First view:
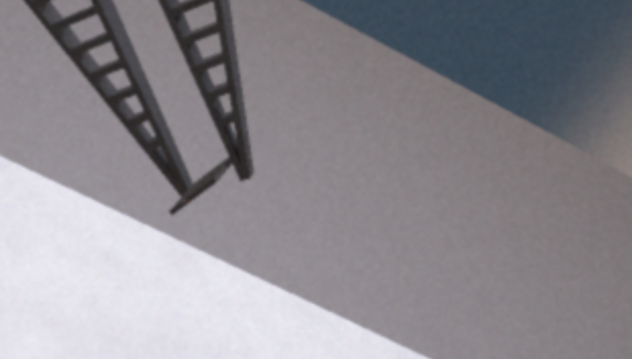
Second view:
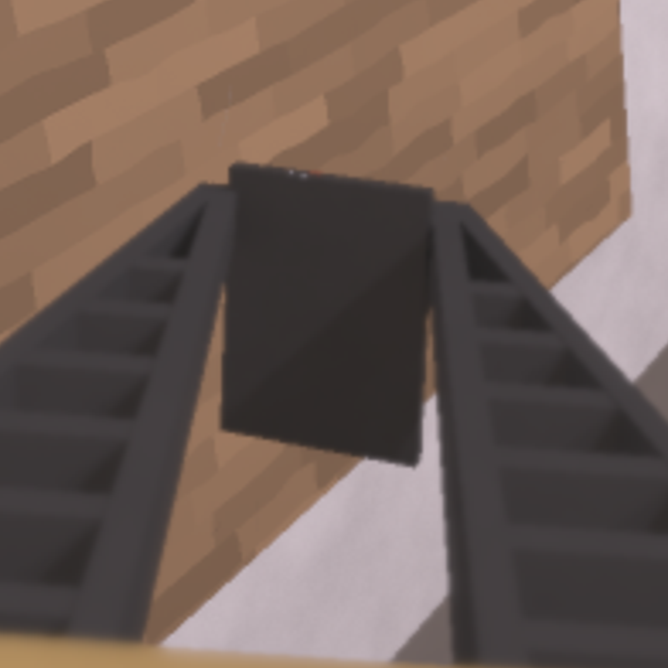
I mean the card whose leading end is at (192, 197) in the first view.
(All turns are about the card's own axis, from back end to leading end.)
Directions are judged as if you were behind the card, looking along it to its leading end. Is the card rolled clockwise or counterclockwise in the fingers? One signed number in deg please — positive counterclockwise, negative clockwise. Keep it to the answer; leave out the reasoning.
-18
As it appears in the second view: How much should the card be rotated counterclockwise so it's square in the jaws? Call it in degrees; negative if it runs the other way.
+18
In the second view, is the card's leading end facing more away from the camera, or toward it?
Away
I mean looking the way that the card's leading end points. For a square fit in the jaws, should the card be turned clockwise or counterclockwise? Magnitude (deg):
Counterclockwise, 18°
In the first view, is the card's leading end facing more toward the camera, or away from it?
Toward
